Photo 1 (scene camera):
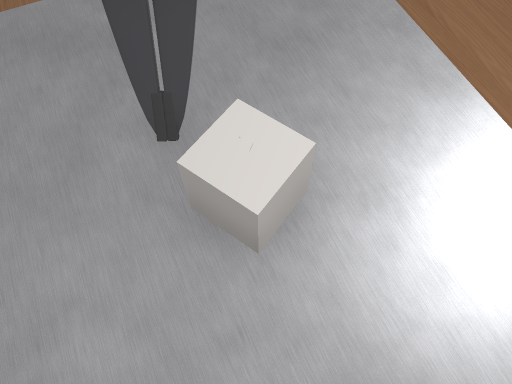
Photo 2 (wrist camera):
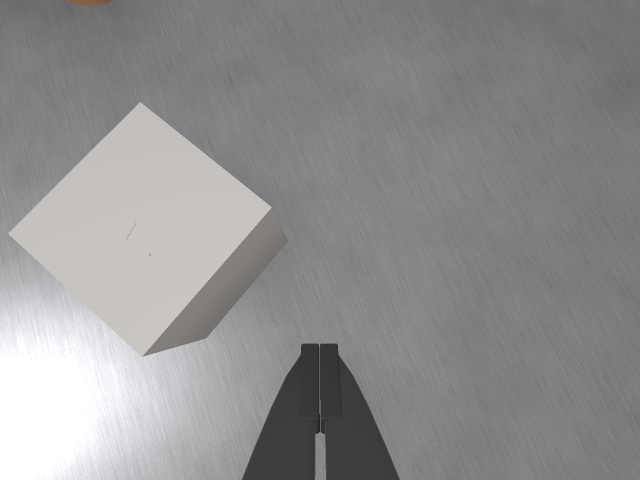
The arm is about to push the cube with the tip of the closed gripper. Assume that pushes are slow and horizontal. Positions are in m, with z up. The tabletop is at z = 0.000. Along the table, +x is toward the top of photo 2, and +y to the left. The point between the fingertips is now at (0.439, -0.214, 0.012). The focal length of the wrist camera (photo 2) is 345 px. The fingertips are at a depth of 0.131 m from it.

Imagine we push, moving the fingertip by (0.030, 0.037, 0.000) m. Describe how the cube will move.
It slides along with almost no turn.
